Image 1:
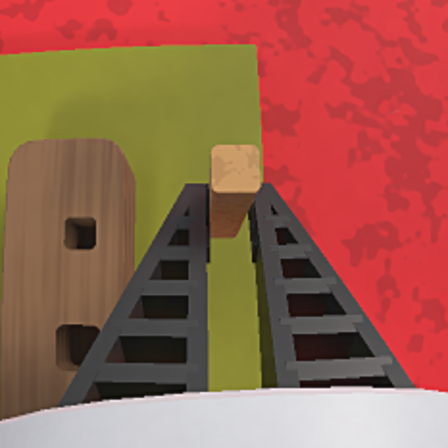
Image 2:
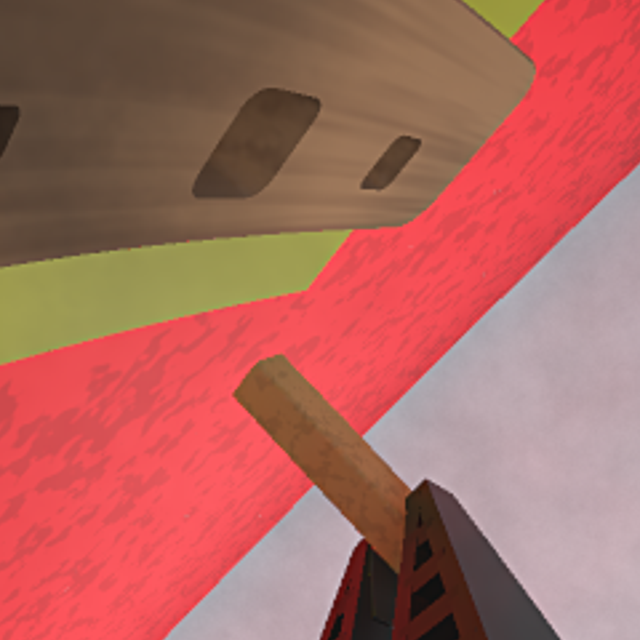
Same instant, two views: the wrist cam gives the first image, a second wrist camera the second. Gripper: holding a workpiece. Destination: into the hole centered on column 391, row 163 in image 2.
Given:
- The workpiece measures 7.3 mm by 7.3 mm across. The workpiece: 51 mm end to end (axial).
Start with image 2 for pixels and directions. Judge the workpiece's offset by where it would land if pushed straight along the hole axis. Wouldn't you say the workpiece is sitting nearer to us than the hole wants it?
No

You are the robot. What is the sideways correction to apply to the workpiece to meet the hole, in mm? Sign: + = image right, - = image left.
+32 mm

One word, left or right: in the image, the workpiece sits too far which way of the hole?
left
